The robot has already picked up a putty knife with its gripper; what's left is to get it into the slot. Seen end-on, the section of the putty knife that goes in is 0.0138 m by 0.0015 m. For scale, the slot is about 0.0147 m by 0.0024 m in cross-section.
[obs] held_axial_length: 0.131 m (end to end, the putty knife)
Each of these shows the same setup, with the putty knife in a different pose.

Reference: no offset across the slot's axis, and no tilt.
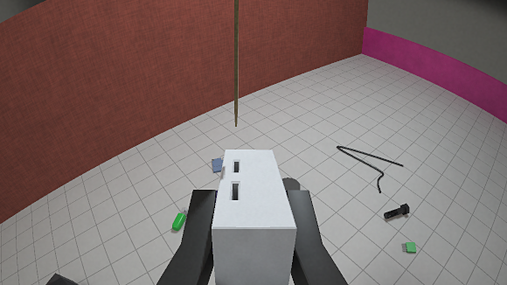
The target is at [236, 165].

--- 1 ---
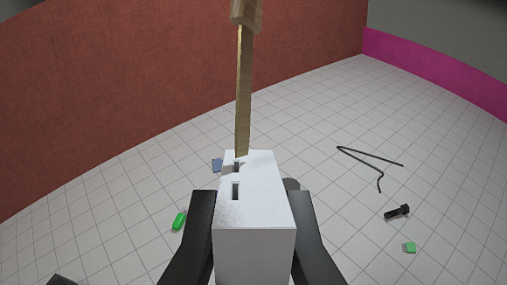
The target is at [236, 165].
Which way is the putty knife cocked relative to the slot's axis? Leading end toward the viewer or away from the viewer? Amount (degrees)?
toward, 12 degrees
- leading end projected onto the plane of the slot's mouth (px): [241, 165]
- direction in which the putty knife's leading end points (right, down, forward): [-0.03, 0.98, 0.22]
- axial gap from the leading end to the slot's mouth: 4.7 mm

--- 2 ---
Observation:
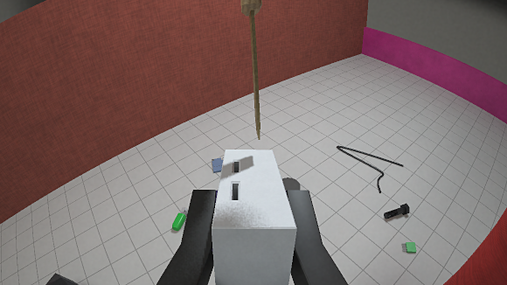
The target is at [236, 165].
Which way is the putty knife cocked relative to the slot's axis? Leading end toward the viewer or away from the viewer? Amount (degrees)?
toward, 1 degree
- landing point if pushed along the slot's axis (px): [257, 157]
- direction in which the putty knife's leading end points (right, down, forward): [0.06, 0.91, 0.40]
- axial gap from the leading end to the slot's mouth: 11.4 mm

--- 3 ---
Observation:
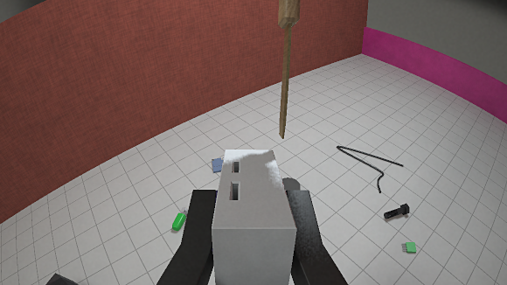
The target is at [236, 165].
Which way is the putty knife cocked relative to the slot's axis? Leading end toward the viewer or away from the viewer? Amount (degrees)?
toward, 5 degrees
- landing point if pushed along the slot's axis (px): [280, 150]
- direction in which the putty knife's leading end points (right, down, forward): [-0.04, 0.94, 0.34]
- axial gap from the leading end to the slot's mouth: 7.9 mm

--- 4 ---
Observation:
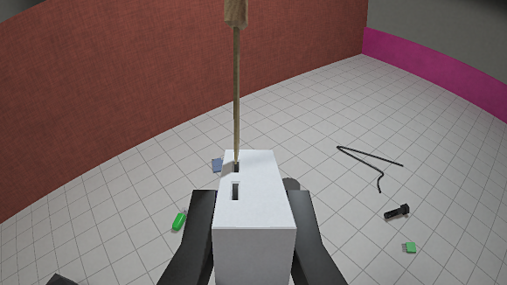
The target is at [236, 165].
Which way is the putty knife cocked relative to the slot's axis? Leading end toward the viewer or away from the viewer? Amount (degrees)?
away, 1 degree
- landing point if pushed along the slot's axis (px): [236, 163]
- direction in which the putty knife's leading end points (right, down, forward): [0.00, 0.90, 0.43]
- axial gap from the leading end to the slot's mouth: 2.4 mm
